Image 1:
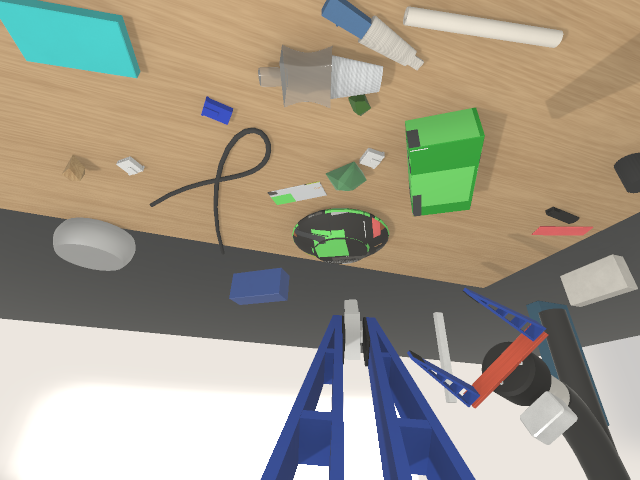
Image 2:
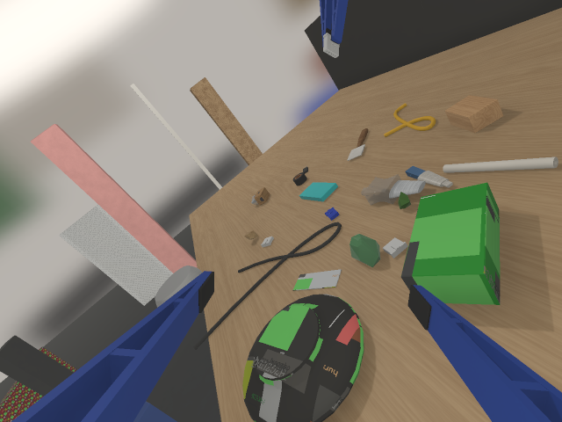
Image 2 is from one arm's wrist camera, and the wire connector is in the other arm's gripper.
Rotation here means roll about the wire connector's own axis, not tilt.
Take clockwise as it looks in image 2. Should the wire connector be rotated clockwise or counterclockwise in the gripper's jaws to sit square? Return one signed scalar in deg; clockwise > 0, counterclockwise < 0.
-4
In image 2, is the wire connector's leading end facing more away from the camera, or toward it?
toward
